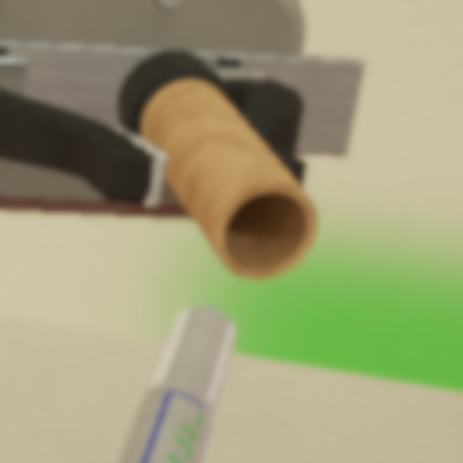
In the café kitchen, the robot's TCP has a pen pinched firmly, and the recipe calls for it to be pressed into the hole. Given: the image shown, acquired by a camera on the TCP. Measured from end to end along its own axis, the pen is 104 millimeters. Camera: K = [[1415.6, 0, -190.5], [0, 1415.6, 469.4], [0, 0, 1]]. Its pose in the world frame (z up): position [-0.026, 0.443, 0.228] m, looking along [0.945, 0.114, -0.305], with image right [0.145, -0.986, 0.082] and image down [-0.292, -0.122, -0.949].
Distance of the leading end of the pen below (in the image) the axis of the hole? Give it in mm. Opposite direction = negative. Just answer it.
2.4
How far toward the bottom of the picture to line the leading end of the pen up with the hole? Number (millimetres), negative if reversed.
-2.4
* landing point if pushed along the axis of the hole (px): [180, 250]
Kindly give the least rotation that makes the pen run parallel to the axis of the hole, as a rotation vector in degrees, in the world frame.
[-5, -3, 21]
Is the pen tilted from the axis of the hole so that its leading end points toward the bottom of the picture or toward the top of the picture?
down
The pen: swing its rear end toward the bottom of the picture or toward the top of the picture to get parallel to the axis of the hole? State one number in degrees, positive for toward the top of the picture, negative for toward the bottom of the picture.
-4
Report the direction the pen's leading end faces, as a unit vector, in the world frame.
[0.96, -0.20, 0.19]
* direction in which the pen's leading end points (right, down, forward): [0.35, -0.44, 0.83]
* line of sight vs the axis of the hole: 29°
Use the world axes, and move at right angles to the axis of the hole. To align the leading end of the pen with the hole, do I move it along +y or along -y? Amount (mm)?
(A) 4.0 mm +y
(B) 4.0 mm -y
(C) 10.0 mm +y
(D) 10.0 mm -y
D
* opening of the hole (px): [265, 231]
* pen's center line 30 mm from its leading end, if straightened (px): [293, 438]
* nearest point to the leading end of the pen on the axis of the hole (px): [305, 284]
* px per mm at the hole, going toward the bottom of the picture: 7.7
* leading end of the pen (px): [213, 305]
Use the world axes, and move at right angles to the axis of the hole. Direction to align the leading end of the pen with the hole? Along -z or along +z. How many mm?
+z, 3.2 mm
